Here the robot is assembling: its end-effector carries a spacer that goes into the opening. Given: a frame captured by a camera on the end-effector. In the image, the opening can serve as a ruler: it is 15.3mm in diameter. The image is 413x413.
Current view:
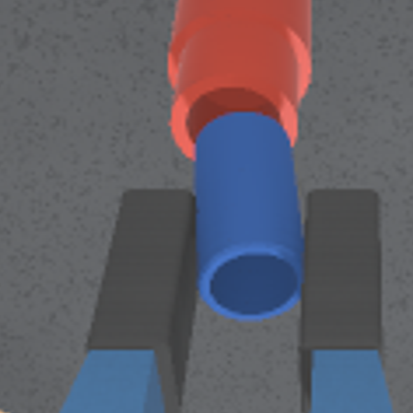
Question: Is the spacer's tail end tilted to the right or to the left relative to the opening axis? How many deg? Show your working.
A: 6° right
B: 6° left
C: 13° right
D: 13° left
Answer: Tip at (242, 150)
20 mm back along its center line: (250, 239)
If it were straight, that would be at (235, 240)
The difference has a component of 14.3 px to the right
At about 7.12 px/mm, that's 14.3 / 7.12 = 2.0 mm
Its tail end leans asin(2.0 / 20) = 6° that way, so its tip points to the left
=> A
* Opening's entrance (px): (234, 125)
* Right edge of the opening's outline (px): (282, 129)
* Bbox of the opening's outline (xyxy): [186, 86, 282, 162]
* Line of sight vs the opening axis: 39°
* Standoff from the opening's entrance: 6.0 mm
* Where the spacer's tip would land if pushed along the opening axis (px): (244, 126)
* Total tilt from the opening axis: 6°
